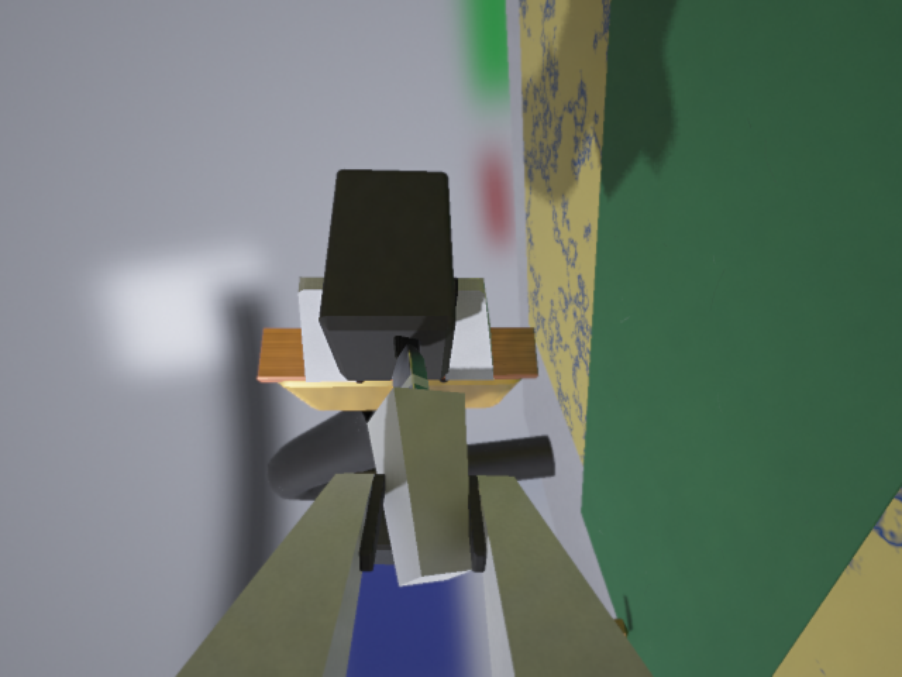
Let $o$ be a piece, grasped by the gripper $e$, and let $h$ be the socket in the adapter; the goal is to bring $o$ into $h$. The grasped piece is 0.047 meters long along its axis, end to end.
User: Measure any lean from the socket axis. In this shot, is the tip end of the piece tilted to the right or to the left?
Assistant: It's tilted to the left.
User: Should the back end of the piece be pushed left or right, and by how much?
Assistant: Left, 6°
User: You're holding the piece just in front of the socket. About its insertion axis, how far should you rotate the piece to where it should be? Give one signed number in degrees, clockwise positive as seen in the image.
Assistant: -23°
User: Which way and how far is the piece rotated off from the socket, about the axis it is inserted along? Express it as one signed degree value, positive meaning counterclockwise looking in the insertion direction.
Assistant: -23°
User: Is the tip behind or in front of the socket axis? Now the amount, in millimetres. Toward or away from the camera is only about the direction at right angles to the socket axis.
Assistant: 1.9 mm in front
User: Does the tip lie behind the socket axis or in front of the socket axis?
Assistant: In front
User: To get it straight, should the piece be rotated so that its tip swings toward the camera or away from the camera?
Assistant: Toward the camera
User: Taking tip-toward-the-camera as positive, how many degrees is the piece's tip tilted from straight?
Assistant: -7 degrees
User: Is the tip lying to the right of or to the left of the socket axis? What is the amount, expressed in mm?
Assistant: 0.0 mm
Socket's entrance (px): [407, 348]
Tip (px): [407, 351]
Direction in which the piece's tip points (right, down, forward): [-0.16, -0.82, 0.55]
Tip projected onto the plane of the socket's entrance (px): [407, 344]
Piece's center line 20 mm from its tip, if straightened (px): [407, 436]
